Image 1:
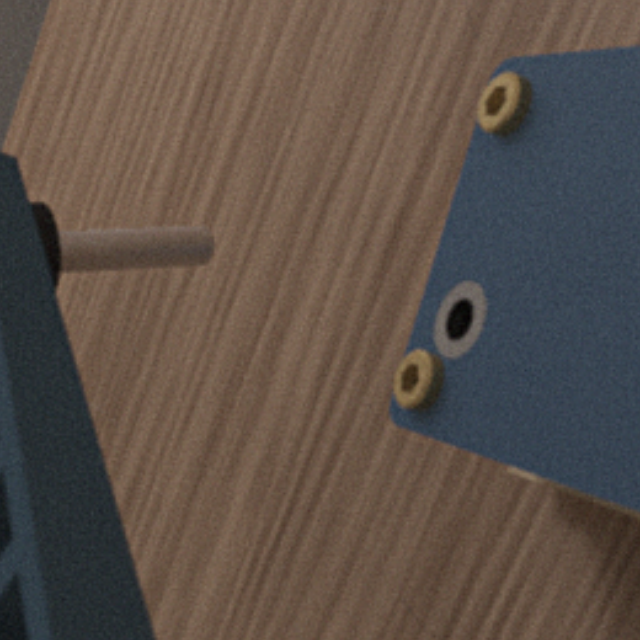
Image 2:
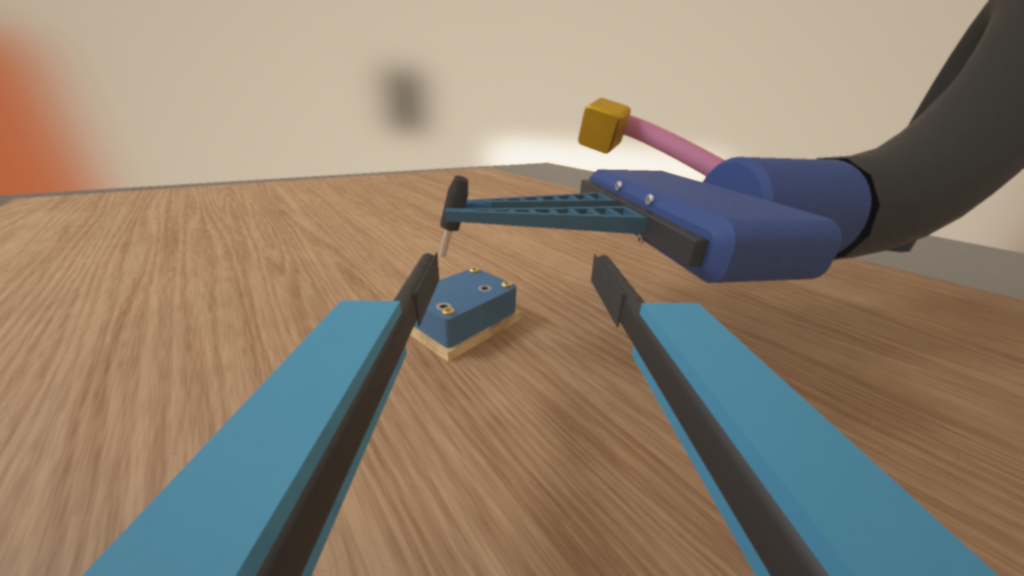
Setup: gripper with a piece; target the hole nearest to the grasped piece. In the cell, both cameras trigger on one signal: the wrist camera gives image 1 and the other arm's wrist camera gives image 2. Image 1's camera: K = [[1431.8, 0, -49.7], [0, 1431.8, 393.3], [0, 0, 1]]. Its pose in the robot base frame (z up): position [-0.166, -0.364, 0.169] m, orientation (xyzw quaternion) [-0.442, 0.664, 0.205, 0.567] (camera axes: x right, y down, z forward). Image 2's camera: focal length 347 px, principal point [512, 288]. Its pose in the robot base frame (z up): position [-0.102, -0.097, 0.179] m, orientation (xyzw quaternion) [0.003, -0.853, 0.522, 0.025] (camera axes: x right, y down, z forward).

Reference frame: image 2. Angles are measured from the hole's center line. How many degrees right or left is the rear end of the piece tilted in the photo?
14° right.

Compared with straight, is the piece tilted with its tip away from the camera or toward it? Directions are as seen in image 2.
It's tilted with its tip away from the camera.
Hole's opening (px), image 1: [459, 319]
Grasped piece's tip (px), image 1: [208, 245]
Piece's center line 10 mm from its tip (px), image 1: [117, 249]
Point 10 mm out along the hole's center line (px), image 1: [379, 296]
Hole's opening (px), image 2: [443, 306]
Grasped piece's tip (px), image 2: [442, 256]
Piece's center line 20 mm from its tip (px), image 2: [450, 222]
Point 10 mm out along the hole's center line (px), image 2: [442, 290]
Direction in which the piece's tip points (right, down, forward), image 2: [-0.32, 0.78, 0.54]
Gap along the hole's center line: 30.6 mm
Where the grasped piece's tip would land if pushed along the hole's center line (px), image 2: [444, 305]
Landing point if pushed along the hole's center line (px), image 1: [464, 319]
